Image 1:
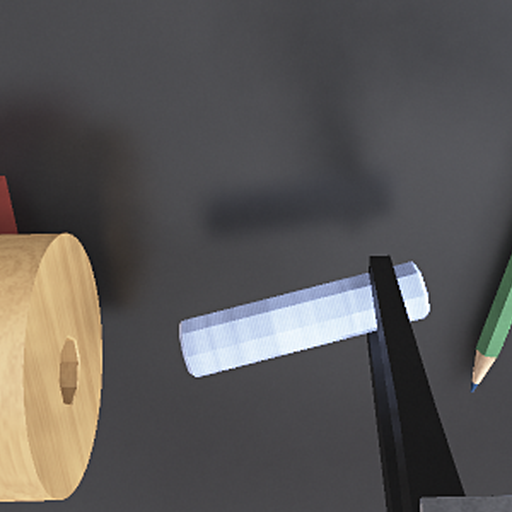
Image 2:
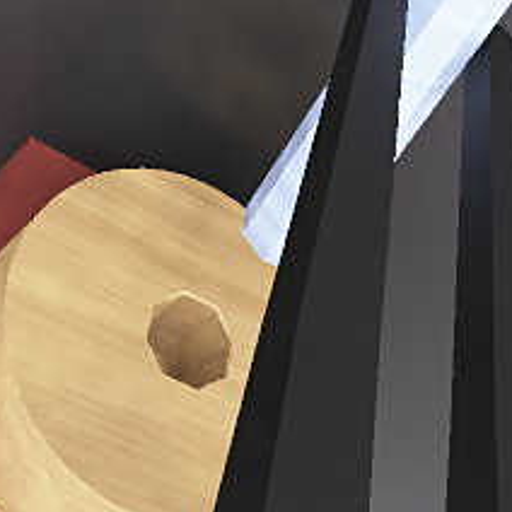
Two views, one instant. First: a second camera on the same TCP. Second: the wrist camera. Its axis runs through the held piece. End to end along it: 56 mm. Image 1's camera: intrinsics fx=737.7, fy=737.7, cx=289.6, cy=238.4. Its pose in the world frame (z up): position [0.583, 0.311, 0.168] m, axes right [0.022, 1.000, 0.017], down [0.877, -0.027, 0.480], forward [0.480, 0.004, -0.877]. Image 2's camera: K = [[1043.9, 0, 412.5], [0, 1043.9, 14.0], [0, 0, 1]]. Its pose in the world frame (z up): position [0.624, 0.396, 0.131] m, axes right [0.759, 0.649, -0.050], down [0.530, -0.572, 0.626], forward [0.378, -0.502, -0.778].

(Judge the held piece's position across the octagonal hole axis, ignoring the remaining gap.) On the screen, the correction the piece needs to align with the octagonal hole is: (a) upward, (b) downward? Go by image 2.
(b) downward
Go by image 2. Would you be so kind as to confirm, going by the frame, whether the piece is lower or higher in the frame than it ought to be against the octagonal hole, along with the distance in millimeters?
Higher, 3.7 mm
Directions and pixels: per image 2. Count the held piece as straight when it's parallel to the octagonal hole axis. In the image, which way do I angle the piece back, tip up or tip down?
Tip up
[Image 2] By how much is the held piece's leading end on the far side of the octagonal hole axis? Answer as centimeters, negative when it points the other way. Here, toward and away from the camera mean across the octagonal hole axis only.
0.21
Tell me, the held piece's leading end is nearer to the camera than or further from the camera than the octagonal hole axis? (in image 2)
further
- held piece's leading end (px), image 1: [185, 350]
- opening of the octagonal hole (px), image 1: [70, 371]
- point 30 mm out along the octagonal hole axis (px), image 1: [204, 367]
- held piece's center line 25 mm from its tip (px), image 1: [292, 322]
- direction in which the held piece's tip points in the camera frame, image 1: [-0.97, 0.25, -0.03]
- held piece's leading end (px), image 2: [280, 238]
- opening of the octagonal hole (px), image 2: [191, 339]
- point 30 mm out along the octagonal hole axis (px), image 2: [305, 251]
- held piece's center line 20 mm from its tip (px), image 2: [344, 146]
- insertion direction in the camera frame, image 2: [-0.65, 0.57, 0.50]
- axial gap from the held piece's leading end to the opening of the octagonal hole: 2.56 cm
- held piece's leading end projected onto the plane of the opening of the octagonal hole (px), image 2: [186, 313]
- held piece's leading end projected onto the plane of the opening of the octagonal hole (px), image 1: [72, 353]
